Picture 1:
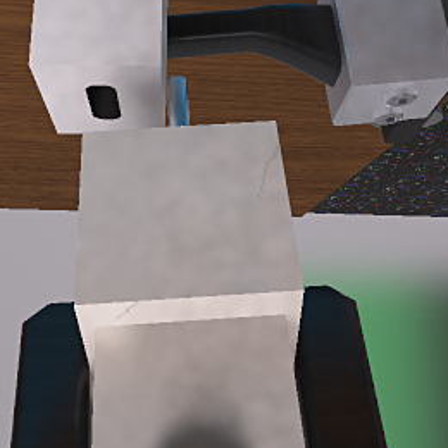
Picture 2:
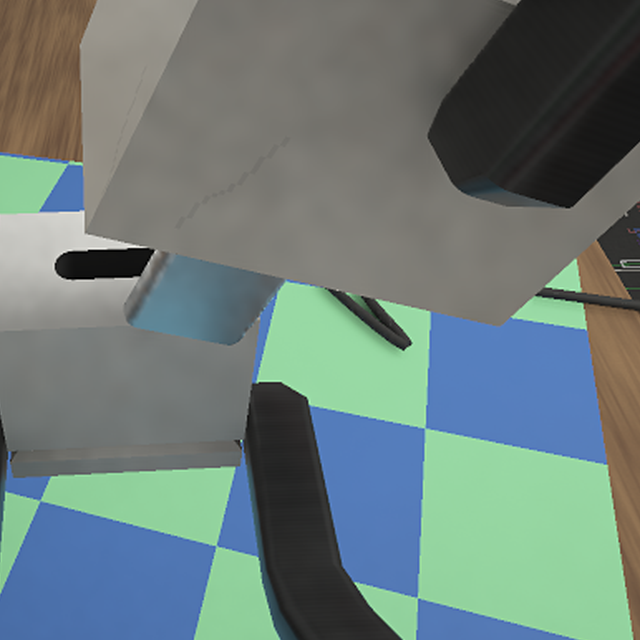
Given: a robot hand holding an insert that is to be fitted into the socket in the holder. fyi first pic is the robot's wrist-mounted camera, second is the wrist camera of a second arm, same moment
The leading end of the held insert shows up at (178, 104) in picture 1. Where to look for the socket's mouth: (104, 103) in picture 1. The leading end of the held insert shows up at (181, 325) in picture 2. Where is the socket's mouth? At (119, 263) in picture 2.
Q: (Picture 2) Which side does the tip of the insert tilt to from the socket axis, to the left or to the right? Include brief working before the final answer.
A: Tip at (181, 325)
20 mm back along its center line: (307, 137)
If it were straight, that would be at (189, 112)
The difference has a component of 118.6 px to the right
At about 15.81 px/mm, that's 118.6 / 15.81 = 7.5 mm
Its tail end leans asin(7.5 / 20) = 22° that way, so its tip points to the left
Answer: Left
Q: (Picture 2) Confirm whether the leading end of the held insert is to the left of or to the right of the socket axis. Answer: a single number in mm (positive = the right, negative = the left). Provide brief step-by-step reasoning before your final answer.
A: Tip at (181, 325), socket at (119, 263)
Gap along the axis ≈ 2.0 mm
Pushed straight in, it lands at (180, 341)
Its miss has a component of 61.0 px to the right
Scale that way ≈ 11.67 px/mm
Offset = 61.0 / 11.67 = 5.2 mm
Answer: 5.2
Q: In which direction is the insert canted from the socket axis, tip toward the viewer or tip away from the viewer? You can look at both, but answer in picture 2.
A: Away
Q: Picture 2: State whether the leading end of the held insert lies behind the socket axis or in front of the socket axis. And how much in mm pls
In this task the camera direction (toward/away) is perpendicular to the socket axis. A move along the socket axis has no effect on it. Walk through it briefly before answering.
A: Picture 2: tip at (181, 325), socket at (119, 263)
Picture 1: tip at (178, 104), socket at (104, 103)
Let g be the gap along the axis, d the offset away from picture 2's camera, and s the offset to the right in picture 2
s ≈ 5.2 mm
In picture 2 it looks -5.1 mm out along the axis: 0.72 g + 0.69 d - 0.03 s = -5.1
In picture 1 it looks 9.0 mm across the axis (right is positive): -1.0 d - 0.05 s = 9.0
Solving: g = 2.0 mm, d = -9.3 mm
Answer: 9.3 mm in front
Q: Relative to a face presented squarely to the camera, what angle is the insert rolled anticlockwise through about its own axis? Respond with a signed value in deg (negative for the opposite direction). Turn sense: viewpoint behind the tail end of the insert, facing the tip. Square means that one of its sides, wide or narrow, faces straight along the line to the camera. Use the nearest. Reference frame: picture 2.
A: 32
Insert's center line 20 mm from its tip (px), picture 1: (186, 240)
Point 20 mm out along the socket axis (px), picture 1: (96, 258)
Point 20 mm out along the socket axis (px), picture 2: (113, 67)
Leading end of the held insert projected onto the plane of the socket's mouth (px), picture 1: (178, 89)
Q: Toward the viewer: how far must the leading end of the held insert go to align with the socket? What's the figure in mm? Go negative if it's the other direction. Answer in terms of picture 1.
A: -5.2
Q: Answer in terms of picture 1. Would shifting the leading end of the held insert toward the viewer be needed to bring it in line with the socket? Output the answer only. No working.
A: No
